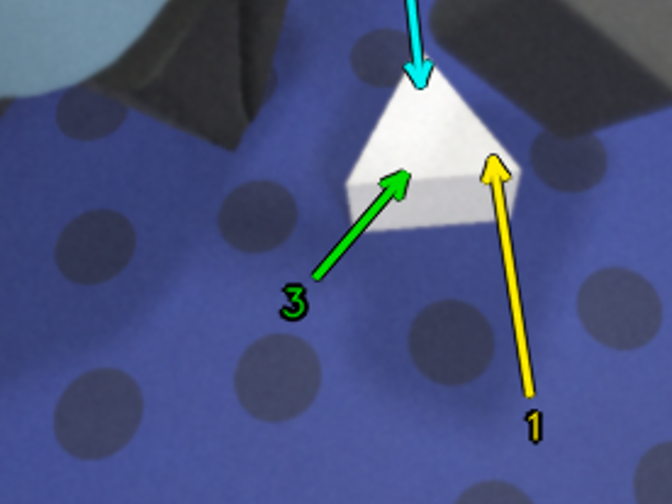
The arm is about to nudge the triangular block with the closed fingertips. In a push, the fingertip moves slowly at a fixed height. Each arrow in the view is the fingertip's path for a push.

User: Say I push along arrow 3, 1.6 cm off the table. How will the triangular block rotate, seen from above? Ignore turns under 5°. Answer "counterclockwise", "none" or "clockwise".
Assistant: clockwise
